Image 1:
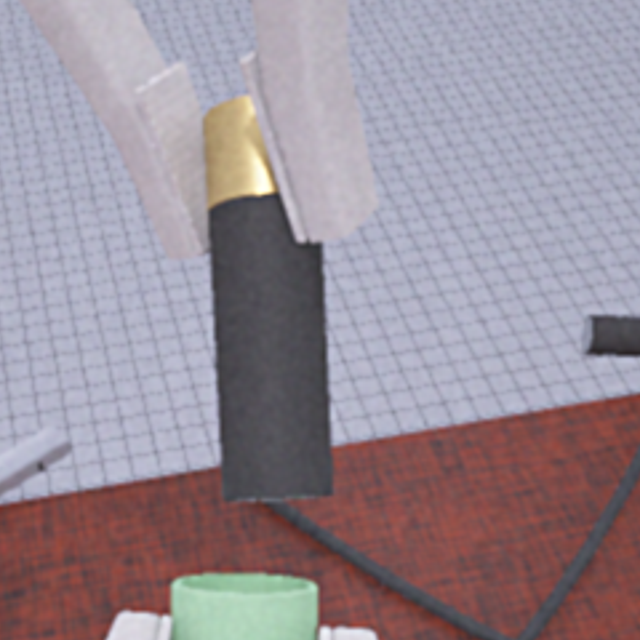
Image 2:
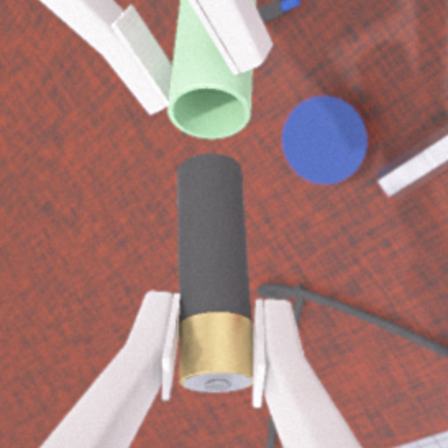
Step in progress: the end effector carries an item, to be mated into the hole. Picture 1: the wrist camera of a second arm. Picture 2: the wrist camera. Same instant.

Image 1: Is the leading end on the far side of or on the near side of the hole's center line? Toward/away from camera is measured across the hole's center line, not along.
Far side

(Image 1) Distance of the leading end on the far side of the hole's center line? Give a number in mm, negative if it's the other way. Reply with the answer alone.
+9.4

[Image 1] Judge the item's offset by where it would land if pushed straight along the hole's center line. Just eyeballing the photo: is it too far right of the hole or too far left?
It's too far right.

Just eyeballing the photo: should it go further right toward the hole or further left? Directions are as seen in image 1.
It should go further left.

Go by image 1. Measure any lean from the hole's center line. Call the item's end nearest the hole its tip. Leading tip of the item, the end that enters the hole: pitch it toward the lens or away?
Away

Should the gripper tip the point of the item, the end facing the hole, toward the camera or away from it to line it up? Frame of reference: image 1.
Away from it

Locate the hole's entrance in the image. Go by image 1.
(244, 583)

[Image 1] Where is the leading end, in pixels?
(278, 499)

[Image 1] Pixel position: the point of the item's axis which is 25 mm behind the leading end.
(271, 364)

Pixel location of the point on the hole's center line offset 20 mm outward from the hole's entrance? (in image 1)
(247, 472)

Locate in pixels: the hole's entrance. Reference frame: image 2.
(208, 113)

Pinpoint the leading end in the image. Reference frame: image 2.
(209, 171)

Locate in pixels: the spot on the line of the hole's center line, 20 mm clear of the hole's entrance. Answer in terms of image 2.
(204, 165)

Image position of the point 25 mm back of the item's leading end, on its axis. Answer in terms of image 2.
(212, 239)

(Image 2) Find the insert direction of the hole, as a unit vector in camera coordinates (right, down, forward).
[0.09, -0.90, 0.43]

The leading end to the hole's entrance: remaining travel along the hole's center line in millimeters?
14.7 mm

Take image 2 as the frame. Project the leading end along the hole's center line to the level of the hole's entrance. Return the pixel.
(212, 135)

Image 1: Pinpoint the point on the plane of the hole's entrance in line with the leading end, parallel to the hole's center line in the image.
(275, 577)

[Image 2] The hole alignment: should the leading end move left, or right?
Left

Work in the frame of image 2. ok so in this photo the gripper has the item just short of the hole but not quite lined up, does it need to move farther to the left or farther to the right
farther to the left
